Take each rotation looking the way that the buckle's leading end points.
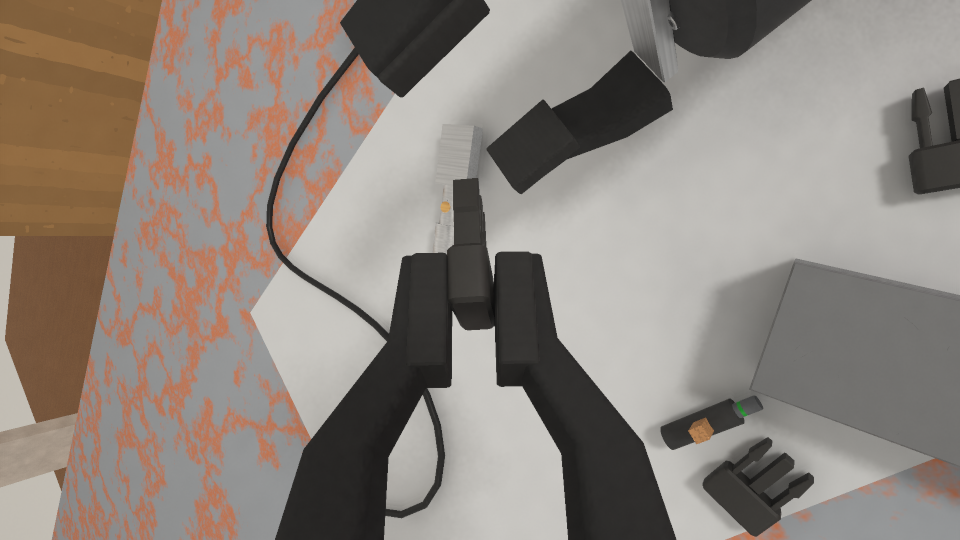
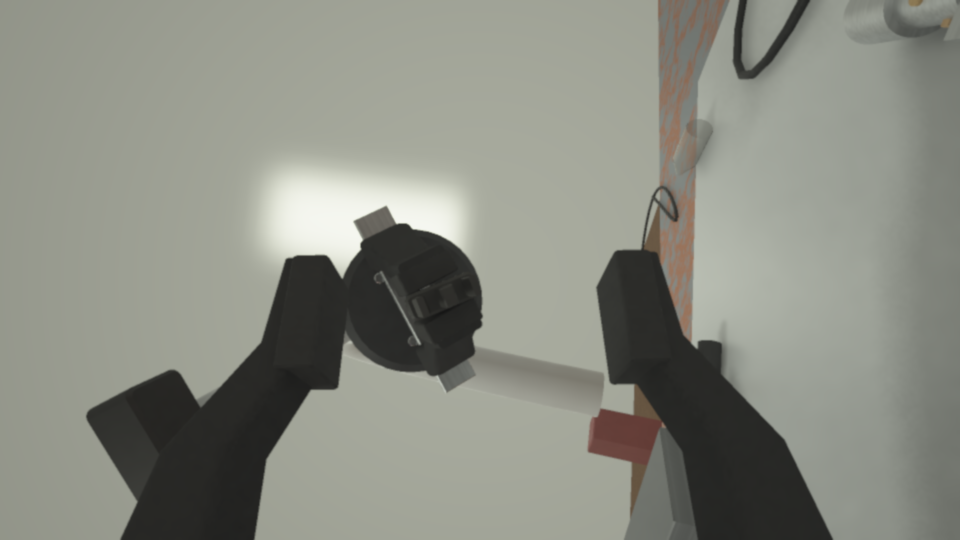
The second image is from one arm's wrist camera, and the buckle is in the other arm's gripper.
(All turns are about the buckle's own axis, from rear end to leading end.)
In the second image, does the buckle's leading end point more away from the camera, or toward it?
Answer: toward

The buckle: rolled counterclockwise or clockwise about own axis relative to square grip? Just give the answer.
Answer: counterclockwise

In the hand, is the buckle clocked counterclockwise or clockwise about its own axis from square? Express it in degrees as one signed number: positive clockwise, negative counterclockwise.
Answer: -6
